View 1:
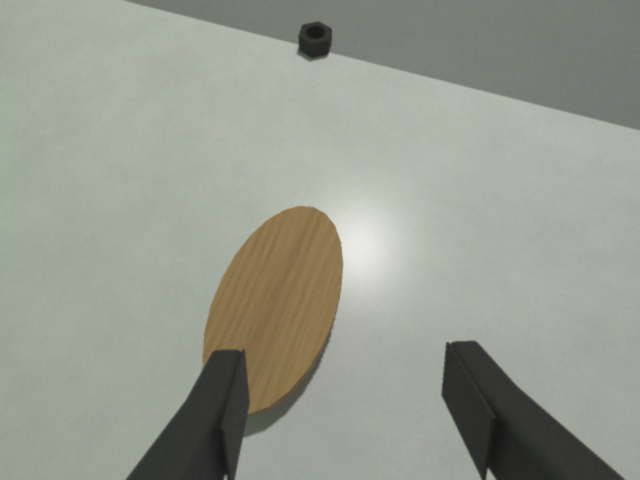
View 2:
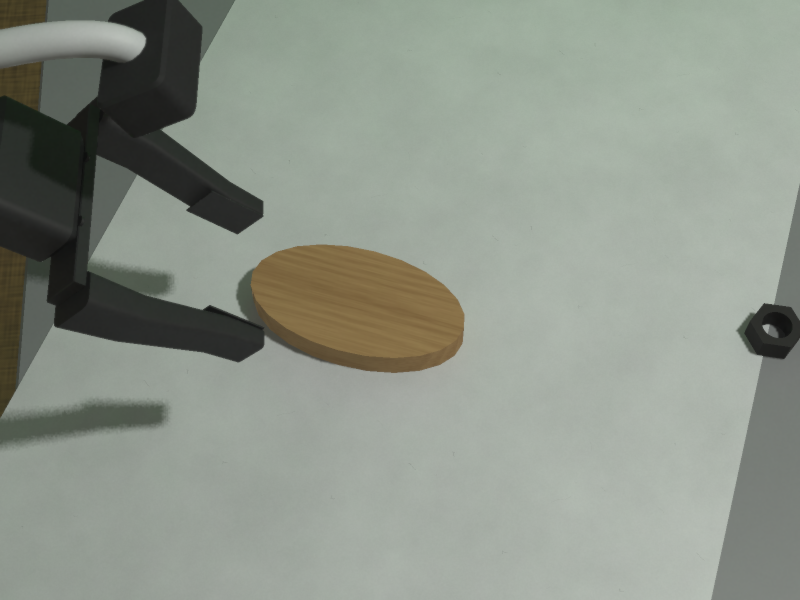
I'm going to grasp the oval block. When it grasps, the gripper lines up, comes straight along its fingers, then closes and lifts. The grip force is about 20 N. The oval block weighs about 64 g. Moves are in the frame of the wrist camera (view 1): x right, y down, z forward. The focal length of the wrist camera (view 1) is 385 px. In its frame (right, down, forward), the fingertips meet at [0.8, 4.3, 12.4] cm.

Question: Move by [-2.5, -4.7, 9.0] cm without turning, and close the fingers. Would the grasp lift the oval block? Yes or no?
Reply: No
